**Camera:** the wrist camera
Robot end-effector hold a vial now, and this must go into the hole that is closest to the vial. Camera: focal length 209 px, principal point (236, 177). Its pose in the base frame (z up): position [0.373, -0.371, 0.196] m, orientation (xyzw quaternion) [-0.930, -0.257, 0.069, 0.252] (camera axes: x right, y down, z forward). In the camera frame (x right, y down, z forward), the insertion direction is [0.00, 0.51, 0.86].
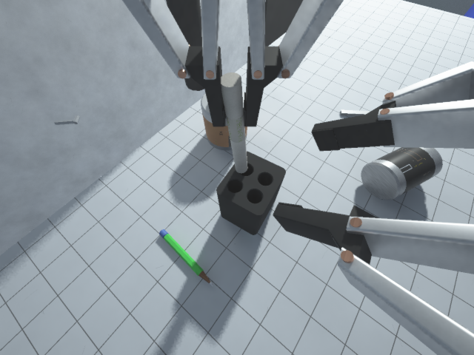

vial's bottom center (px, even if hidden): (241, 168)
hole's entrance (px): (246, 169)
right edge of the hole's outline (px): (253, 169)
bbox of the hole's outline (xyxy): [239, 163, 253, 175]
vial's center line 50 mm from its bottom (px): (237, 139)
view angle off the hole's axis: 33°
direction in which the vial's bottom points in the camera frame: [0.08, 0.45, 0.89]
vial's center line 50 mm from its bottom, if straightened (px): (242, 136)
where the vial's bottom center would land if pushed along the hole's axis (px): (241, 169)
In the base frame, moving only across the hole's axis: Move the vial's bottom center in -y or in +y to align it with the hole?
+y
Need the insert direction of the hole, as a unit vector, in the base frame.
[0.00, 0.00, -1.00]
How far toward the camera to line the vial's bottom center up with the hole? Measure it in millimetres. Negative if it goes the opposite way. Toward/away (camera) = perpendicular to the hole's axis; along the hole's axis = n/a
-0.7
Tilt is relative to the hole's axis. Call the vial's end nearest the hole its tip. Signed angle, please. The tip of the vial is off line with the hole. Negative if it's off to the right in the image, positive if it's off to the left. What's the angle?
-4°
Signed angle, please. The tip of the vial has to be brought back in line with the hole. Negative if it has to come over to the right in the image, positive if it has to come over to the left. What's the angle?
4°
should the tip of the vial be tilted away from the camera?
no
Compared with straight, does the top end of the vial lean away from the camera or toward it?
toward
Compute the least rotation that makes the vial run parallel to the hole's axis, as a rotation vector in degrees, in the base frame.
[-5, 2, 0]
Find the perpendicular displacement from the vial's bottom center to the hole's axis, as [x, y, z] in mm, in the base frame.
[4.0, 2.9, 0.0]
